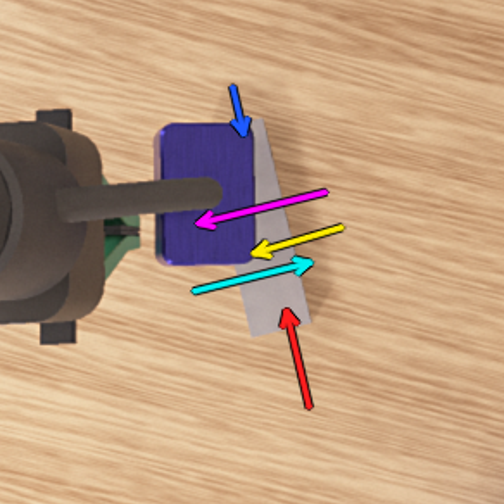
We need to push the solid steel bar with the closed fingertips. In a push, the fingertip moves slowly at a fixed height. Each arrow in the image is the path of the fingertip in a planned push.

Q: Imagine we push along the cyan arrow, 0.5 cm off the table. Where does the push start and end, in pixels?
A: From (194, 291) to (309, 262)

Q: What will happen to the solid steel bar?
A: It slides, and turns counterclockwise by about 45° (seen from above).
